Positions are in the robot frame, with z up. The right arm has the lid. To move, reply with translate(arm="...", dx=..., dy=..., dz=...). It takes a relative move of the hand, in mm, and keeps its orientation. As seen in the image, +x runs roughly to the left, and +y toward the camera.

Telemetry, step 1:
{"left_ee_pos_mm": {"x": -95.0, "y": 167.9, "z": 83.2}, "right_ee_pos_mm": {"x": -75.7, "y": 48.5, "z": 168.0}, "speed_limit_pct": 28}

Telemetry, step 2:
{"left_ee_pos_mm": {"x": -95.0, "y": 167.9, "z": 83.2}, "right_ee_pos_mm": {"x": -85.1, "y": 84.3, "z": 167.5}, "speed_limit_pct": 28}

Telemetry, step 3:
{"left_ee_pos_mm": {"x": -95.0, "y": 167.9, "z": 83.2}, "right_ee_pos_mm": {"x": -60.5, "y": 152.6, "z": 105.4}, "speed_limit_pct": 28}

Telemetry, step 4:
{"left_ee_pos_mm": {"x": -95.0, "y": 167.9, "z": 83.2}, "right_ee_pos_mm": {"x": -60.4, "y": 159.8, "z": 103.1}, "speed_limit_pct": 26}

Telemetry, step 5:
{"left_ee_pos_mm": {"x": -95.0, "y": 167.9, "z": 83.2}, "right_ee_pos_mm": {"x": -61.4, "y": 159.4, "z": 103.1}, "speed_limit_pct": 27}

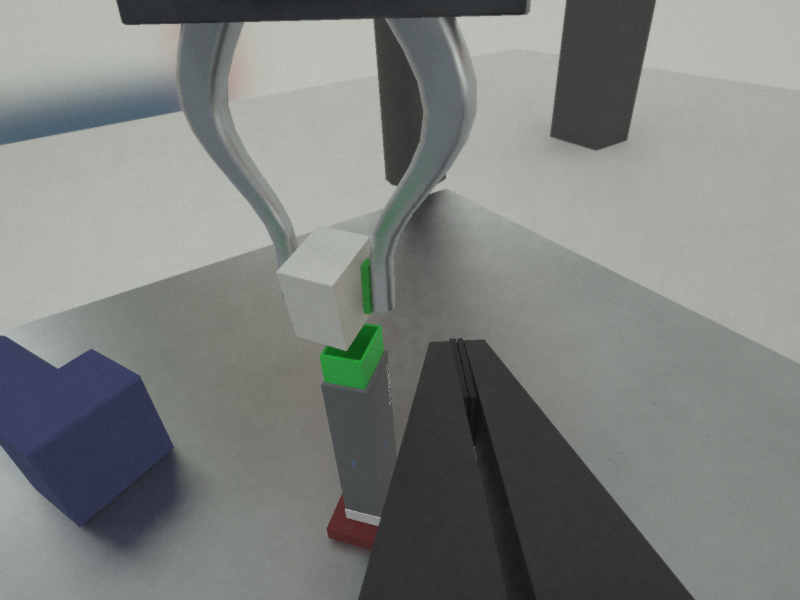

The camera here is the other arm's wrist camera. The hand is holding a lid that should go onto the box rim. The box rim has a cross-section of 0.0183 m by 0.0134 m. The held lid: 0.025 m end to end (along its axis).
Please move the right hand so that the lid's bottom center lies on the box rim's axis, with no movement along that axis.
translate(arm="right", dx=-2.8, dy=1.6, dz=0.0)
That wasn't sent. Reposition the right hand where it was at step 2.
translate(arm="right", dx=-23.7, dy=-75.1, dz=64.4)
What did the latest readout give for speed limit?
27%
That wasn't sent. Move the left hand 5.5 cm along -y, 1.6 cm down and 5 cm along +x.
translate(arm="left", dx=50.0, dy=-55.0, dz=-16.0)
